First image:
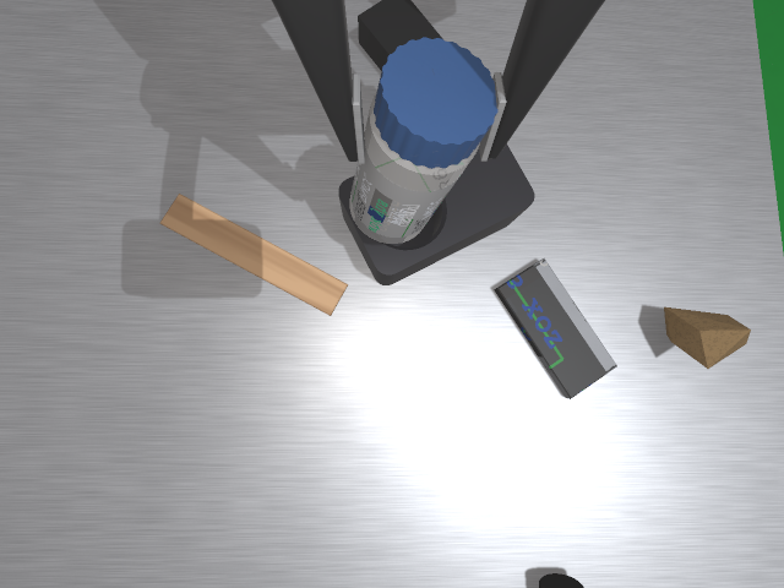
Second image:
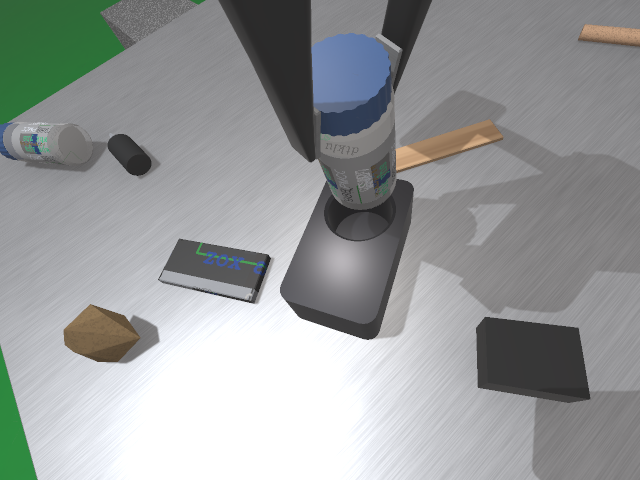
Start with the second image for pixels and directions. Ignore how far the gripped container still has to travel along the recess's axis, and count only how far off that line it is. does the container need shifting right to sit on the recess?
no
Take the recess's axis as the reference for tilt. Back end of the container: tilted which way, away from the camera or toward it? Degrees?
Toward the camera, 10°
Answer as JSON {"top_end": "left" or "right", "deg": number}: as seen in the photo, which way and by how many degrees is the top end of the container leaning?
{"top_end": "left", "deg": 3}
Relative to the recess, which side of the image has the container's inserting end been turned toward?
Right
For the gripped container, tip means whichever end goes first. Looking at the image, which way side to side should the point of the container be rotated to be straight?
Left
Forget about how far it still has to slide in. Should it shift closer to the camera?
Yes
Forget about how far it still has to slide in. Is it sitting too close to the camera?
No
